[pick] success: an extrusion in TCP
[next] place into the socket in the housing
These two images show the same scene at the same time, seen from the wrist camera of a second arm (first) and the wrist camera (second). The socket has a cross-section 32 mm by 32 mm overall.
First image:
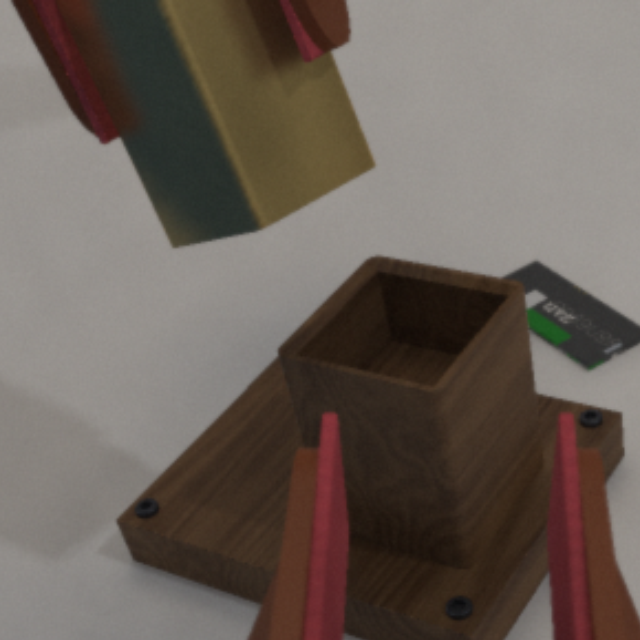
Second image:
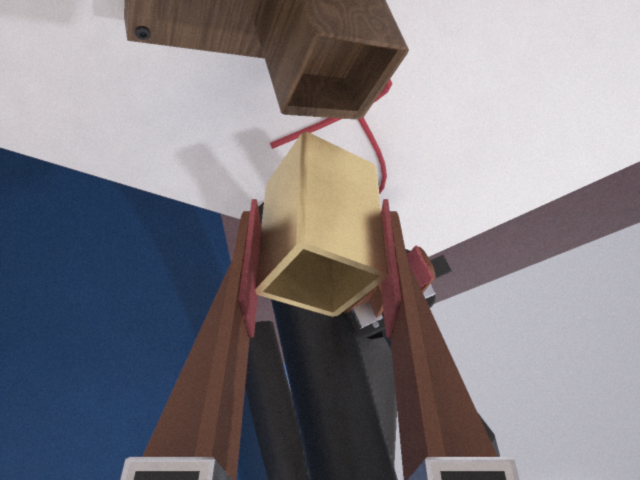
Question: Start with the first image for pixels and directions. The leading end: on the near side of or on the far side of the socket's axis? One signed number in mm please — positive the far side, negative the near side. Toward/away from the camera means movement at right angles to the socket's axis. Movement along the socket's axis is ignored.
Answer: -3.7

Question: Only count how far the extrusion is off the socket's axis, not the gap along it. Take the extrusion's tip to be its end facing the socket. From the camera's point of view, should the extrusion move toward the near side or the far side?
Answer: Toward the far side.

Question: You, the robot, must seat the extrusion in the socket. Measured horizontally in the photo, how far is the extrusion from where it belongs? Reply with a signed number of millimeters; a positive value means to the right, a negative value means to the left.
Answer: -19.3 mm

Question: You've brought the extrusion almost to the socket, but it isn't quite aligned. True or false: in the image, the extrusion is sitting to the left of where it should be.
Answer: True

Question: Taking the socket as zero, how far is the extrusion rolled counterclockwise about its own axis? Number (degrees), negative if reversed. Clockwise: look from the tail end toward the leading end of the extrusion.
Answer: -9

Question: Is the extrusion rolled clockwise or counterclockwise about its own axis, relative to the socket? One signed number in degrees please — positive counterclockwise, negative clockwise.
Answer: -9

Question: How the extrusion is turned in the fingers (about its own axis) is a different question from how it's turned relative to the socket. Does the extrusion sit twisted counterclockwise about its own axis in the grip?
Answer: No

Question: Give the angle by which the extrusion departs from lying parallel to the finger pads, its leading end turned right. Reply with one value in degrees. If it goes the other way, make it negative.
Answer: 0

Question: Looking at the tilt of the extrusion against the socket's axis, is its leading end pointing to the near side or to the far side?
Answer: Near side

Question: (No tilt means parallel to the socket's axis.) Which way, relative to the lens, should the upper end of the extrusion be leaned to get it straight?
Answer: Toward the lens

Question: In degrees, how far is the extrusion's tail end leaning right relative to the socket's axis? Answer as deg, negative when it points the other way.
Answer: -10

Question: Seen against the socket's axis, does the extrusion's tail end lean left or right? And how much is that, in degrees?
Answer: 10° left

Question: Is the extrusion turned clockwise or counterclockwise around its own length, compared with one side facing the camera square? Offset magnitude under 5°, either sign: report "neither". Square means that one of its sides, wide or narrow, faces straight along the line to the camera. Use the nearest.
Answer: Counterclockwise
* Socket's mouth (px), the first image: (401, 318)
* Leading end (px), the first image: (273, 207)
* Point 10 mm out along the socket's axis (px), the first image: (393, 275)
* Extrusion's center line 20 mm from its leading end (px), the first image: (226, 99)
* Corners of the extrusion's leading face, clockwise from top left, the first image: (168, 249), (283, 187), (381, 163), (261, 230)
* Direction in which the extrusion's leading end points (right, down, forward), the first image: [0.36, 0.84, 0.40]
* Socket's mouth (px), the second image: (342, 82)
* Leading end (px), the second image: (319, 176)
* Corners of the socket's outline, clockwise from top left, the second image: (321, 40), (399, 53), (359, 114), (288, 109)
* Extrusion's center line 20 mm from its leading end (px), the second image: (319, 218)
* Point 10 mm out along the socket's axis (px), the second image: (350, 103)
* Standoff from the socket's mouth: 31.6 mm
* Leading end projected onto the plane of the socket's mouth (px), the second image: (297, 108)
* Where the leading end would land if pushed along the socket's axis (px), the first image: (310, 349)
